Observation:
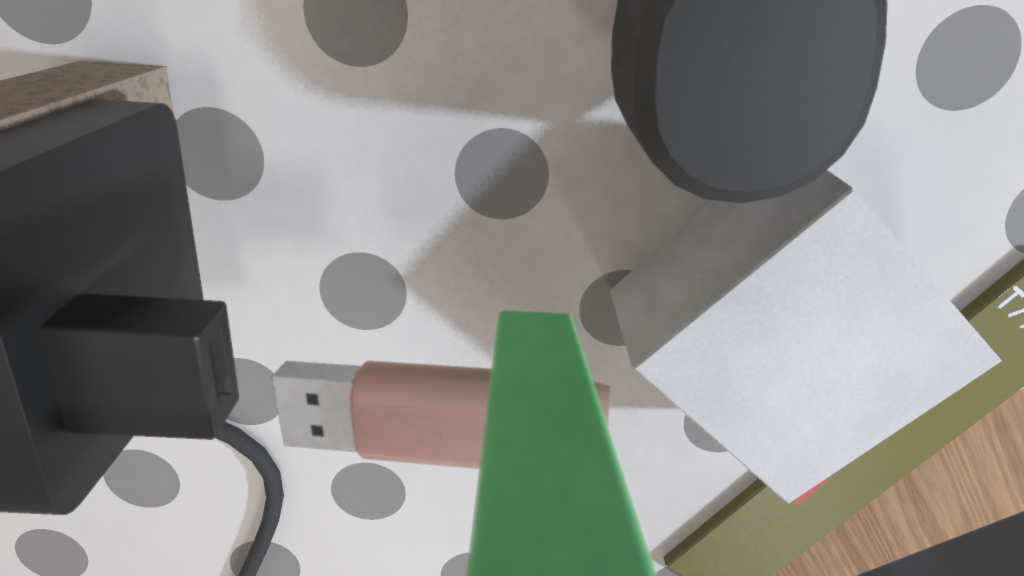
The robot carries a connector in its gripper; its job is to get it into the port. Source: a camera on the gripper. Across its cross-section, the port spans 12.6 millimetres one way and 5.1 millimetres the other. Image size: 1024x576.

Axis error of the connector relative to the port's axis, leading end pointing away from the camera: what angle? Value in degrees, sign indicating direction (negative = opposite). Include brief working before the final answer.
If it were straight, the connector would be seen about 74° from end-on
It's seen about 64° from end-on
Its back end leans 74 - 64 = 10° toward the camera, so its leading end points away from the camera
Answer: 10

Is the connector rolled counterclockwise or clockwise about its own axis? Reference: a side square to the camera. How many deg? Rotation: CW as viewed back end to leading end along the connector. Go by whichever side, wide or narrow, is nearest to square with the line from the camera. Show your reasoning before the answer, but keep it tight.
Across its leading end, its midline runs from x=277, y=367 to x=289, y=437
Square to the camera, that would run from x=289, y=362 to x=278, y=445
So it's rolled about 35° counterclockwise
Answer: 35° counterclockwise

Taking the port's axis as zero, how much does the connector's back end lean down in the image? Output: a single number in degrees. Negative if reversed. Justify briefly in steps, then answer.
Leading end at x=284, y=403
20 mm back along its center line: x=417, y=413
If it were straight, that would be at x=422, y=410
The difference has a component of 2.9 px down in the image
At about 7.12 px/mm, that's 2.9 / 7.12 = 0.4 mm
Its back end leans asin(0.4 / 20) = 1° that way, so its leading end points up in the image
Answer: 1

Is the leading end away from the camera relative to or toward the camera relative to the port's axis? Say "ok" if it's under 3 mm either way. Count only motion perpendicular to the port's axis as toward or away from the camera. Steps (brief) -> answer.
Leading end at x=284, y=403, port at x=220, y=370
Gap along the axis ≈ 11.8 mm
Pushed straight in, it lands at x=201, y=399
Its miss has a component of 15.2 px toward the camera
Scale that way ≈ 2.7 px/mm
Offset = 15.2 / 2.7 = 5.6 mm
Answer: toward

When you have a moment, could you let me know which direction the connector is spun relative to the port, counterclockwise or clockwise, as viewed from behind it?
Clockwise

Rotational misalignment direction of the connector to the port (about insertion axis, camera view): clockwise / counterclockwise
clockwise

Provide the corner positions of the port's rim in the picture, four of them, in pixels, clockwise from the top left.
x=221, y=326, x=231, y=394, x=219, y=413, x=208, y=343

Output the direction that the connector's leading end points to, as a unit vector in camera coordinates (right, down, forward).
[-0.99, -0.05, 0.14]

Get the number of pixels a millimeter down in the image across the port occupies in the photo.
6.6

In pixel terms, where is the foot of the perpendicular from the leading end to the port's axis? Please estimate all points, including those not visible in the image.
x=297, y=374
